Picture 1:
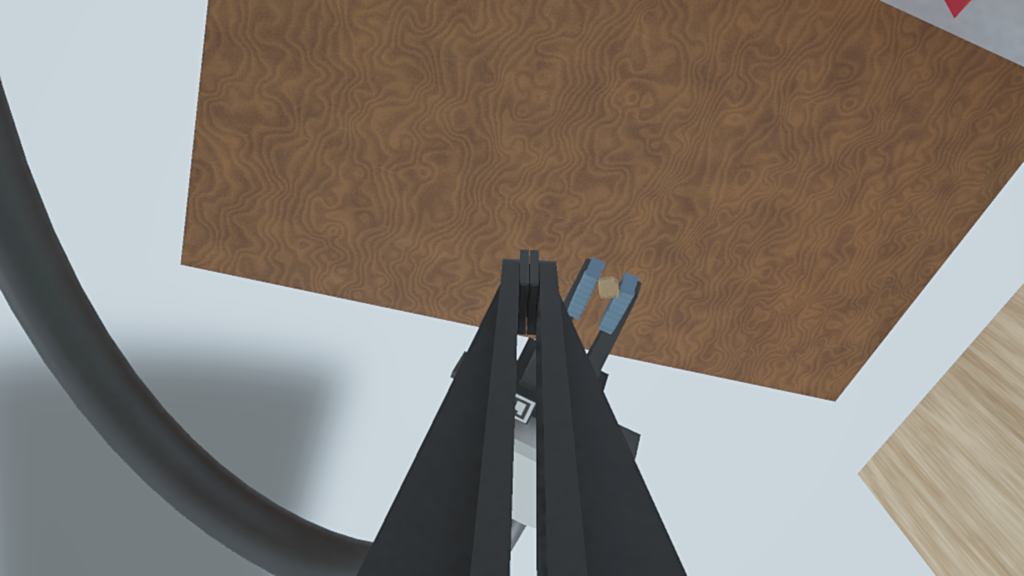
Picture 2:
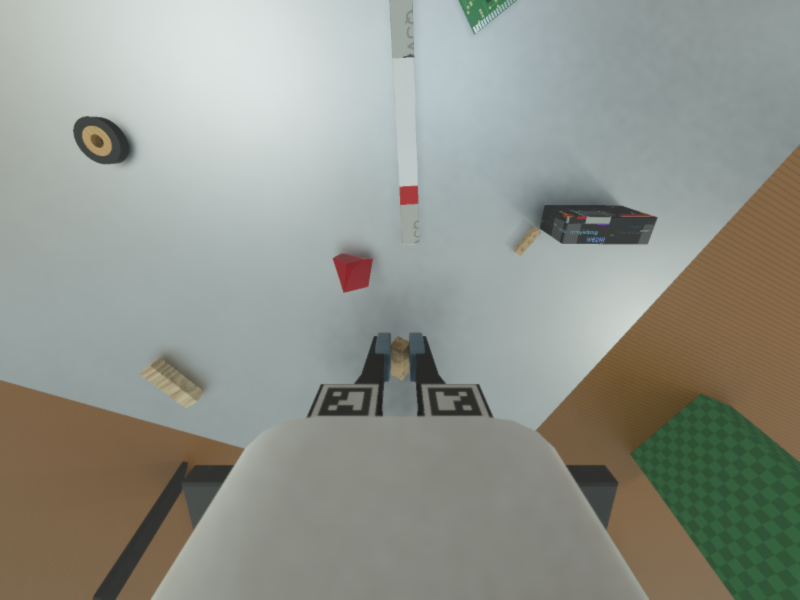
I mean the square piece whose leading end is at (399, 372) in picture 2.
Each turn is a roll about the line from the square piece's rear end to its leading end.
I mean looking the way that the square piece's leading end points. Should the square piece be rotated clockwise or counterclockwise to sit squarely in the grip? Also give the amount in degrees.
Counterclockwise, 31°
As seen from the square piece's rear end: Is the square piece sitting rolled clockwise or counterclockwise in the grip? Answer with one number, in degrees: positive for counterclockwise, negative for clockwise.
-31
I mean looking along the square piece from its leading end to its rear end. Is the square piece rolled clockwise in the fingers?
No
